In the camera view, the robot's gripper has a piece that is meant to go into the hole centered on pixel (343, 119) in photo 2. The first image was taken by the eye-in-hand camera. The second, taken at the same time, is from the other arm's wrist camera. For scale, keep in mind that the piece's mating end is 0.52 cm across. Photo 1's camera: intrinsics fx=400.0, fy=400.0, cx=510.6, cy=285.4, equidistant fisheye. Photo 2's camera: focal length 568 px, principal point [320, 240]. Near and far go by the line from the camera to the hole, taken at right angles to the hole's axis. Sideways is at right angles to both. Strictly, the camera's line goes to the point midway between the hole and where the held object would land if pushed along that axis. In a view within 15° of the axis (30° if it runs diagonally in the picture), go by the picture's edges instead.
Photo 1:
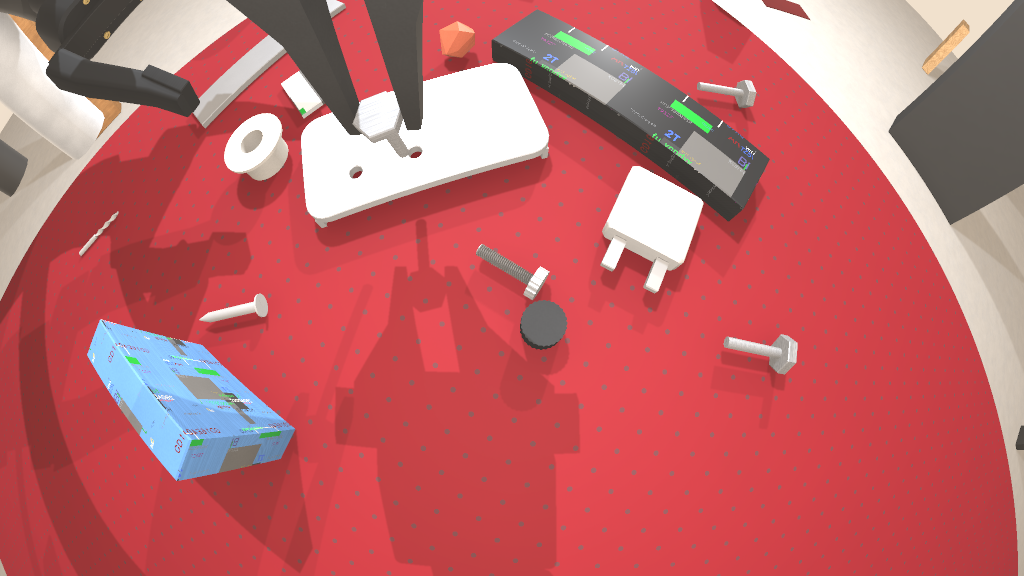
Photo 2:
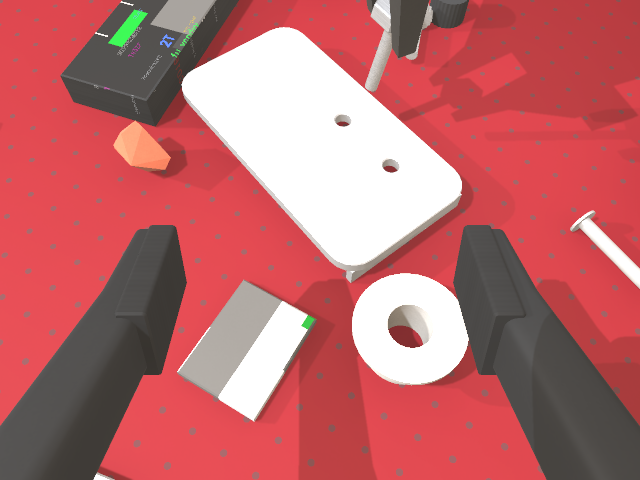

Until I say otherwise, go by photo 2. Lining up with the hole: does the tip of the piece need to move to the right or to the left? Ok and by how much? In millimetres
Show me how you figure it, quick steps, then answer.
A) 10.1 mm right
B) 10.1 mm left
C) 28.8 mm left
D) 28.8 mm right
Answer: Bottom at [370, 86], hole at [343, 119]
Gap along the axis ≈ 16.2 mm
Pushed straight in, it lands at [367, 114]
Its miss has a component of 23.4 px to the right
Scale that way ≈ 2.31 px/mm
Offset = 23.4 / 2.31 = 10.1 mm
Answer: B
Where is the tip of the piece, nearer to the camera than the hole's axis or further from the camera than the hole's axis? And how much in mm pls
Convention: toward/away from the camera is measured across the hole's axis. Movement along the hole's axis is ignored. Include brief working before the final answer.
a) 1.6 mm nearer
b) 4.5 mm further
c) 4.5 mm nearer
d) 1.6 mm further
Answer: Photo 2: bottom at [370, 86], hole at [343, 119]
Photo 1: bottom at [403, 152], hole at [414, 151]
Let g be the gap along the axis, d the offset away from photo 2's camera, and s the offset to the right in photo 2
s ≈ 10.1 mm
In photo 2 it looks 13.9 mm out along the axis: 0.67 g + 0.74 d - 0.02 s = 13.9
In photo 1 it looks 1.7 mm out along the axis: 0.6 g - 0.61 d - 0.52 s = 1.7
Solving: g = 16.1 mm, d = 4.5 mm
Answer: b
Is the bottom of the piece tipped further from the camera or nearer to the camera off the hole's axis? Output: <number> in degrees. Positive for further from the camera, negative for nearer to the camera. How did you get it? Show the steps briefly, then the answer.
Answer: Bottom at [370, 86]
20 mm back along its center line: [385, 46]
If it were straight, that would be at [375, 48]
The difference has a component of 3.2 px further from the camera
At about 1.82 px/mm, that's 3.2 / 1.82 = 1.8 mm
Its upper end leans asin(1.8 / 20) = 5° that way, so its bottom points nearer to the camera
Answer: -5
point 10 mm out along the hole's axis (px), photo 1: [410, 140]
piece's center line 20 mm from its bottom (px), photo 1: [390, 133]
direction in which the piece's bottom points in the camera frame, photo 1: [0.00, 0.06, 1.00]
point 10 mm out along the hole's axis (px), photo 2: [344, 103]
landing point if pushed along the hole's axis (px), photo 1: [411, 171]
